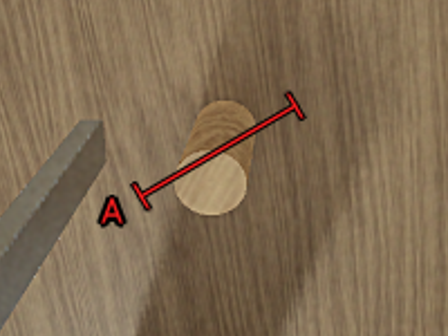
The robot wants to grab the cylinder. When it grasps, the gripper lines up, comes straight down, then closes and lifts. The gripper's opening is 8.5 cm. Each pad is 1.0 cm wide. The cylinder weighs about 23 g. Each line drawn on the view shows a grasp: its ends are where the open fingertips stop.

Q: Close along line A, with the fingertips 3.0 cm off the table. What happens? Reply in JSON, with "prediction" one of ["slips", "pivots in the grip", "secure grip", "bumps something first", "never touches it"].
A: {"prediction": "secure grip"}
